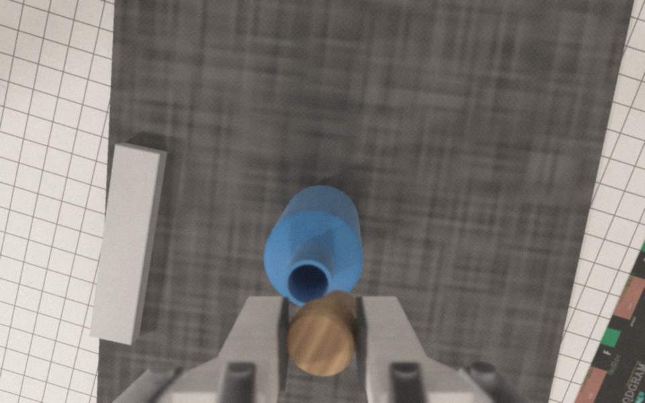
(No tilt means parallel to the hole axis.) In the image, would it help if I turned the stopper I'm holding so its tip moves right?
No

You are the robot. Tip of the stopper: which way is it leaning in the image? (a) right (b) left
a

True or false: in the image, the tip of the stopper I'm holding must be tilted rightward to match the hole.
False

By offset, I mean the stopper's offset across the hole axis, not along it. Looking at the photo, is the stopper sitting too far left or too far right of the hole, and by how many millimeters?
Too far right, 10.8 mm

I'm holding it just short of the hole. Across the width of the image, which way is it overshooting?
To the right.

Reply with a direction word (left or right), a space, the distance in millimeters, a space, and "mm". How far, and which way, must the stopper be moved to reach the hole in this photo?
left 10.8 mm

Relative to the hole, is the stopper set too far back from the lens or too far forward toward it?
Too far back from the lens, 0.8 mm.

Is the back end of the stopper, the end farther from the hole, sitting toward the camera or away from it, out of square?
Away from it

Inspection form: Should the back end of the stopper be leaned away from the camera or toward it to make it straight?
The back end should be leaned 3° toward the camera.
